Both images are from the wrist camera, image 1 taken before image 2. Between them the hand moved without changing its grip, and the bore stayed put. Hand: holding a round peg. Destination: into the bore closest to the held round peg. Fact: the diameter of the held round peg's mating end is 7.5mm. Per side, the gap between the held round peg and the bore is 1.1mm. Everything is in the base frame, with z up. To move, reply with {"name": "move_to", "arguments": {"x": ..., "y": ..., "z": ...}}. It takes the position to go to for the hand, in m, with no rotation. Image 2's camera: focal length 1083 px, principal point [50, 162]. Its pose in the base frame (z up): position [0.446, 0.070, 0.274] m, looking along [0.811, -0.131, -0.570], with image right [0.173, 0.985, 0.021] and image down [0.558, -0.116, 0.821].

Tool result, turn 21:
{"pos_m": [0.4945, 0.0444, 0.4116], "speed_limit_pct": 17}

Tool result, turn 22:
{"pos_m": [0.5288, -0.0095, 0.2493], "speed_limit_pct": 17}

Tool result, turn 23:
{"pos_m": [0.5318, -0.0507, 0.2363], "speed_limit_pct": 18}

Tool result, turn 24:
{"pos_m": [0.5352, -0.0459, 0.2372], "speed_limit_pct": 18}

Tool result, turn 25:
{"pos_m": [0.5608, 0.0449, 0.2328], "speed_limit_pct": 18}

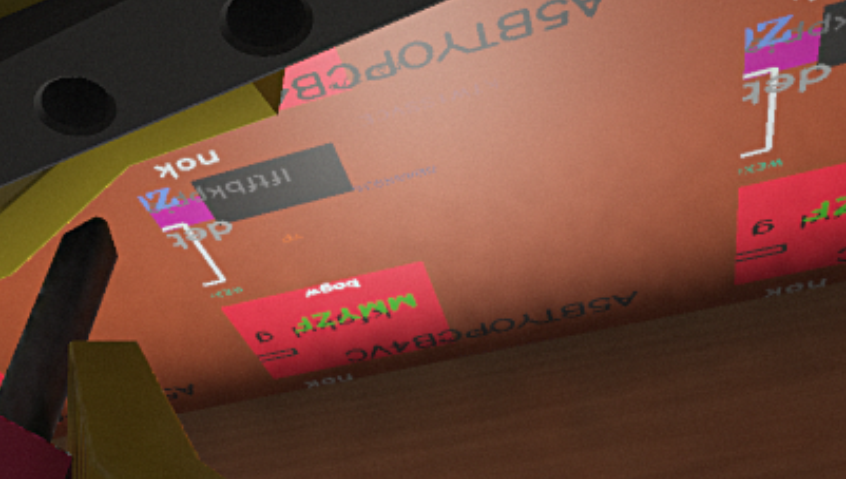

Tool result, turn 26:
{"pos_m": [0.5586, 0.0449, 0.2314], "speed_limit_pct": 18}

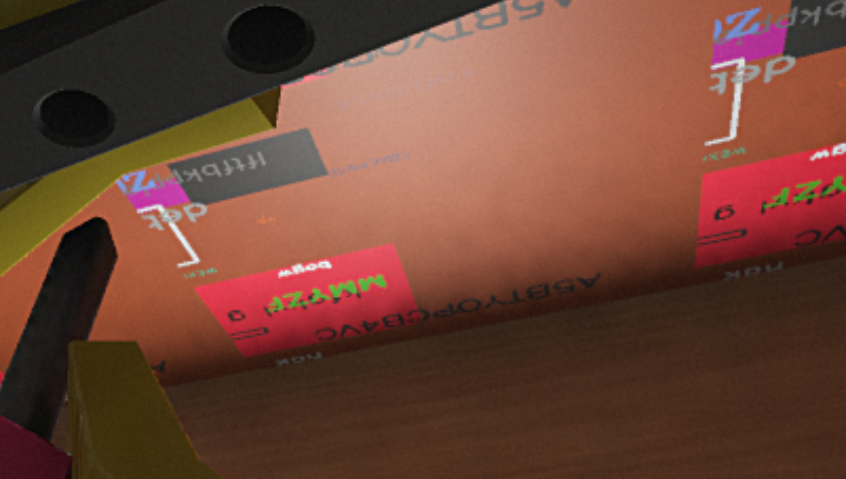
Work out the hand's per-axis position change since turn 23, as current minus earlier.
[0.0268, 0.0956, -0.0049]
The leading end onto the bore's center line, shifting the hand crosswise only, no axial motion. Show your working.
Now at [0.5586, 0.0449, 0.2314]
Move by [-0.0028, -0.0044, -0.0009]
x: 0.5586 - 0.0028 = 0.5558
y: 0.0449 - 0.0044 = 0.0405
z: 0.2314 - 0.0009 = 0.2305
So: {"name": "move_to", "arguments": {"x": 0.5558, "y": 0.0405, "z": 0.2305}}
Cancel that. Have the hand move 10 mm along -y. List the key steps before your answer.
Now at [0.5586, 0.0449, 0.2314]
Move by [0.0000, -0.0100, 0.0000]
x: 0.5586 + 0.0000 = 0.5586
y: 0.0449 - 0.0100 = 0.0349
z: 0.2314 + 0.0000 = 0.2314
So: {"name": "move_to", "arguments": {"x": 0.5586, "y": 0.0349, "z": 0.2314}}
